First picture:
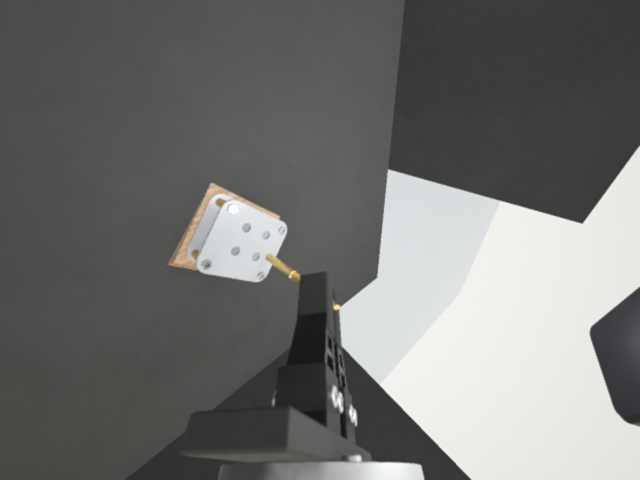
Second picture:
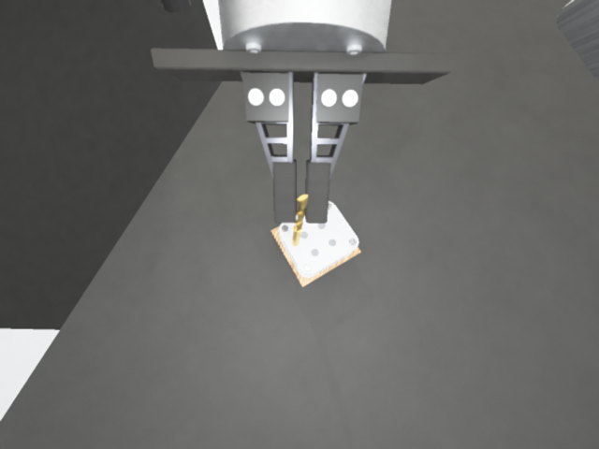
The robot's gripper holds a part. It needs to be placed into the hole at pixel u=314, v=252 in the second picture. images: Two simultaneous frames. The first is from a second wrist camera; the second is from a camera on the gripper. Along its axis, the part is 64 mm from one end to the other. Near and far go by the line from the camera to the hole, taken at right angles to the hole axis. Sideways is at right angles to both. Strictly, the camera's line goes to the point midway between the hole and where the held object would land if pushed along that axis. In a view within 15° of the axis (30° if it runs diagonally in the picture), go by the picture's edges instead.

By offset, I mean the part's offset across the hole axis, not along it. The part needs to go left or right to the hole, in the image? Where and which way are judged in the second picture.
Right
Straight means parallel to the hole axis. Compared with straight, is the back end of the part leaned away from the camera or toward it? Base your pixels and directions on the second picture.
Away from the camera
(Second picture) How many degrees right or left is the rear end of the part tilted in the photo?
1.7° right.
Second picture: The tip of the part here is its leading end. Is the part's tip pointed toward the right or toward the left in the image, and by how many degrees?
Toward the left, 1.7°
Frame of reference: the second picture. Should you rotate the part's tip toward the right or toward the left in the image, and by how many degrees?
Toward the right, 1.7°
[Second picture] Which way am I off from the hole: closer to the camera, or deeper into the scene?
Deeper into the scene.
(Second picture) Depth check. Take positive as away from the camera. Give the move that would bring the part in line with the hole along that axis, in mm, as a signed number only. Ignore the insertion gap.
-3.4
